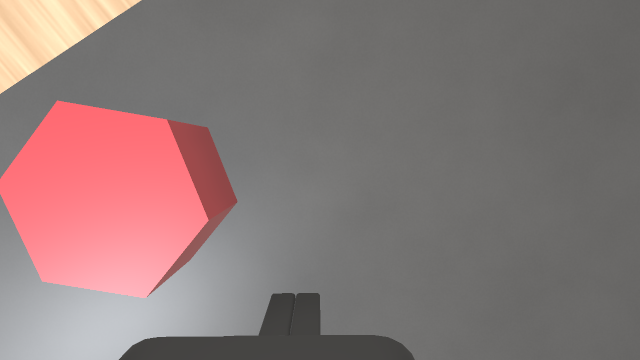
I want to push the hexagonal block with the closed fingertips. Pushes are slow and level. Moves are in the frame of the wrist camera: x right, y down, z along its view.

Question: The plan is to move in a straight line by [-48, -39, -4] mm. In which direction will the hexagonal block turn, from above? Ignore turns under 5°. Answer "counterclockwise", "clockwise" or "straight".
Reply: straight
